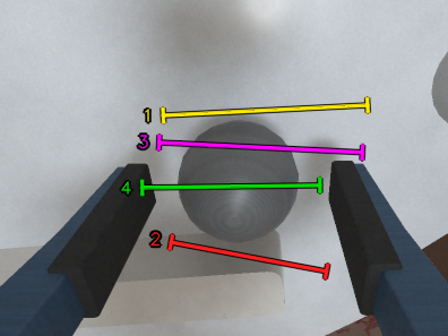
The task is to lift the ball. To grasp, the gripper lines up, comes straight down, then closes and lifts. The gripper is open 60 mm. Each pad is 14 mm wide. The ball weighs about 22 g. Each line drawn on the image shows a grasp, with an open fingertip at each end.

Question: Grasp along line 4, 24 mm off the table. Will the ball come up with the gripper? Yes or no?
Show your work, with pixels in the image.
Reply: Open fingertips: (142, 187) and (319, 185)
Way in: clear.
The fingers overlap it by 17 mm from their tips.
Width at the pads: 38 mm
Once gripped, the pads press on it about 10° from head-on.
Weight: about 22 g
Center of mass: (239, 179), 0 mm horizontally from the middle of where it's gripped
The pads can hold that.
Answer: Yes
